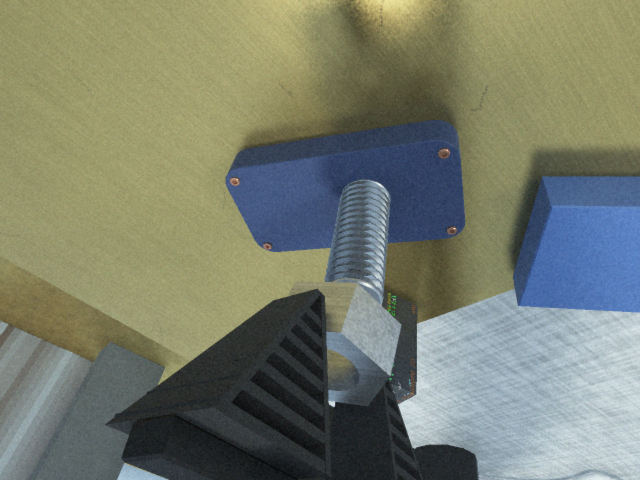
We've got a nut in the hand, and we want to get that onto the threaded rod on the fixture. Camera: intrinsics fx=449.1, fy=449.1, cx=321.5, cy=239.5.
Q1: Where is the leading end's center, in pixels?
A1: (339, 320)
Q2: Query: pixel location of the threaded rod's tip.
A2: (352, 300)
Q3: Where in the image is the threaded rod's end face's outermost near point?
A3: (354, 282)
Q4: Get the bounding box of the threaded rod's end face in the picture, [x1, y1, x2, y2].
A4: [324, 282, 380, 316]
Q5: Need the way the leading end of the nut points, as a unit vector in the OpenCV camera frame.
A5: [0.29, -0.64, 0.71]
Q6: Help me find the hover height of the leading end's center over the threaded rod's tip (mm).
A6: 11.5
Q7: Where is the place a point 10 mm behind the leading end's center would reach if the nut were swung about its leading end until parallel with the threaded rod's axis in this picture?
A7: (335, 349)
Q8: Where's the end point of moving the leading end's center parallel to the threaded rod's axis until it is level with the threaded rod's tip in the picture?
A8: (344, 289)
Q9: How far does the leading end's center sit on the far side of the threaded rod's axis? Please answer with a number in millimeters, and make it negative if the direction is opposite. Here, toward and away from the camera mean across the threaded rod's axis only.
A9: -5.0
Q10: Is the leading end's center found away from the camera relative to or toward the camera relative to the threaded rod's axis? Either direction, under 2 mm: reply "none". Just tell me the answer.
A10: toward
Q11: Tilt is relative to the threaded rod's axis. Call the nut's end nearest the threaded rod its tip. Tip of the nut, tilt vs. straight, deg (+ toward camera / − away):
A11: -3°
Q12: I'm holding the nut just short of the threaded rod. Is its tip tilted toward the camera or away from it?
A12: Away from the camera.
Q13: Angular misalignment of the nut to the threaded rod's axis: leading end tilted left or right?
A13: right
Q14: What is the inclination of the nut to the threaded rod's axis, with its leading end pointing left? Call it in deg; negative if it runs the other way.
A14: -8
